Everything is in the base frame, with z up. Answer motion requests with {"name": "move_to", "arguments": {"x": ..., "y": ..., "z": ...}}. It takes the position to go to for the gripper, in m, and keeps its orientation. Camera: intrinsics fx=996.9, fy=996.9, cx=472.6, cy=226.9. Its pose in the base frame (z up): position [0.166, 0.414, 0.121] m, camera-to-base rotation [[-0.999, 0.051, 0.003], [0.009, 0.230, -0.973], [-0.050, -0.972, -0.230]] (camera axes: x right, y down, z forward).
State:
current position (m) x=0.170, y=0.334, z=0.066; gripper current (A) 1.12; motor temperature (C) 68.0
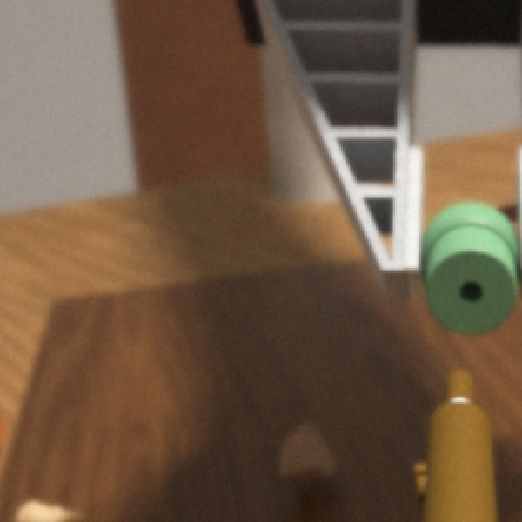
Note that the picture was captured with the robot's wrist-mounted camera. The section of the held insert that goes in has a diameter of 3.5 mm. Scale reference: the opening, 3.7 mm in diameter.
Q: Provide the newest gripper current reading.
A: 1.12 A
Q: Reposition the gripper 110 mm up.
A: {"name": "move_to", "arguments": {"x": 0.170, "y": 0.334, "z": 0.176}}
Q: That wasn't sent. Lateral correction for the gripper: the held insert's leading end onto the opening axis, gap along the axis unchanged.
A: {"name": "move_to", "arguments": {"x": 0.168, "y": 0.334, "z": 0.069}}
